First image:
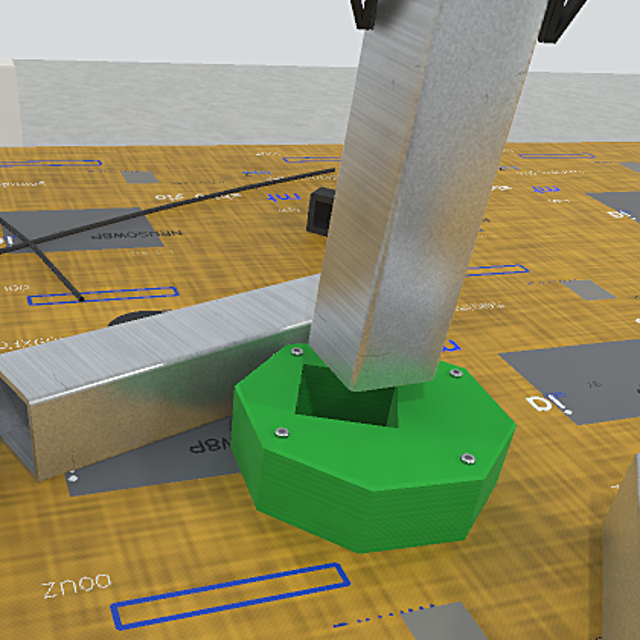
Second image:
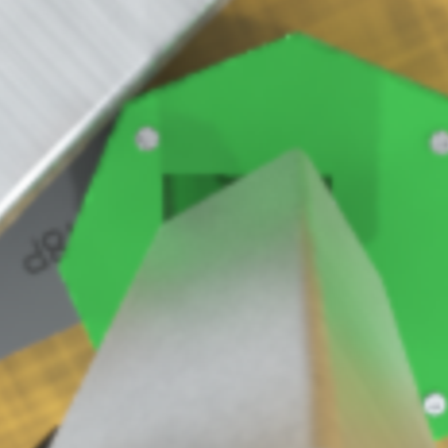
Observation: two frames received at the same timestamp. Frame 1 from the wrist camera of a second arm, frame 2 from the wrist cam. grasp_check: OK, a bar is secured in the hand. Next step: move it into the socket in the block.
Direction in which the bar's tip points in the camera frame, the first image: [-0.12, 0.76, 0.64]
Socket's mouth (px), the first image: (348, 394)
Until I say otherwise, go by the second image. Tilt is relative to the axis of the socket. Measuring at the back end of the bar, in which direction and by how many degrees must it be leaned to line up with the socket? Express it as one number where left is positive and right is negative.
+2°
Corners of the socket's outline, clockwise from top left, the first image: (303, 363), (397, 376), (398, 428), (294, 414)
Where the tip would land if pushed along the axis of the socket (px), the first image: (363, 392)
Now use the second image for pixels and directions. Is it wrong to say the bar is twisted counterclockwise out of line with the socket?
No
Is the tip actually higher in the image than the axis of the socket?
Yes
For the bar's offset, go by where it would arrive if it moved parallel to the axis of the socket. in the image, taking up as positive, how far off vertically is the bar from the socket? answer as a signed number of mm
+2.3 mm
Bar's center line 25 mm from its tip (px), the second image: (268, 296)
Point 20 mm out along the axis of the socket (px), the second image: (238, 283)
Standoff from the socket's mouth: 11.6 mm
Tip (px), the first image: (370, 360)
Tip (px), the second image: (270, 260)
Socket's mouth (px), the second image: (246, 258)
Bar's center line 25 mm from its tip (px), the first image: (388, 285)
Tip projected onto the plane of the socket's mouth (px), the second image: (273, 247)
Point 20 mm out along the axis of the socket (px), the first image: (358, 337)
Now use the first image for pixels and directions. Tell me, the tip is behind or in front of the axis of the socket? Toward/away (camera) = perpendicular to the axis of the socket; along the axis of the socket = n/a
Behind
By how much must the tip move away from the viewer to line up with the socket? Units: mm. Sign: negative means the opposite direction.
-2.6
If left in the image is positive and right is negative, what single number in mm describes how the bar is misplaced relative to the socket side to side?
-4.7 mm
